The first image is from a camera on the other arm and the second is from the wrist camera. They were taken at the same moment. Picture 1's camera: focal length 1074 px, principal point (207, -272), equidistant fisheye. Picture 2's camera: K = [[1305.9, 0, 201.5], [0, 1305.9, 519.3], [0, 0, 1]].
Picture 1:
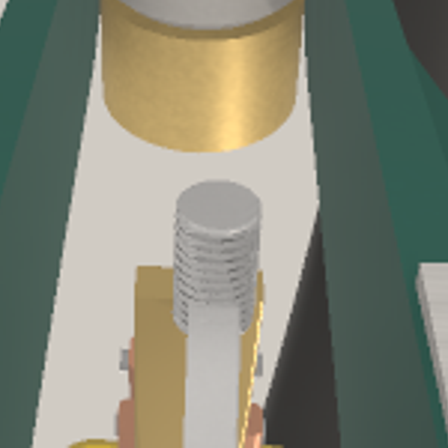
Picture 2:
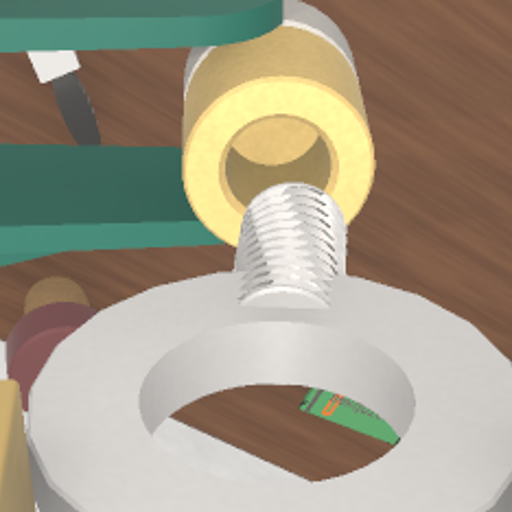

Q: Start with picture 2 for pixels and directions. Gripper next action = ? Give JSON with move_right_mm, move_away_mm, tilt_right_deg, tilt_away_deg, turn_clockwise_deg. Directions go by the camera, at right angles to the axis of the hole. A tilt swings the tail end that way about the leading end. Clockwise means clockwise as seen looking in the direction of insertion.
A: {"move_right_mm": -0.8, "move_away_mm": 2.6, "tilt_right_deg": 6, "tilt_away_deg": 0, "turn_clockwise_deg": 0}
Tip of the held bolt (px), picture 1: (219, 204)
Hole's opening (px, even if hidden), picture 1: (199, 92)
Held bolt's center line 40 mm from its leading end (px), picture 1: (206, 423)
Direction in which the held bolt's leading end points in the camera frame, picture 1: [0.03, -0.97, -0.24]
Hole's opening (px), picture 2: (278, 171)
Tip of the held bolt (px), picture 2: (293, 228)
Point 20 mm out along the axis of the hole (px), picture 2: (288, 270)
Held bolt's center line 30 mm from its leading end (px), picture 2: (276, 424)
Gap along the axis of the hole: 17.0 mm
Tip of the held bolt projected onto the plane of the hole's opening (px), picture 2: (284, 147)
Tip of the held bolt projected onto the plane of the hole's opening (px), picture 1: (225, 89)
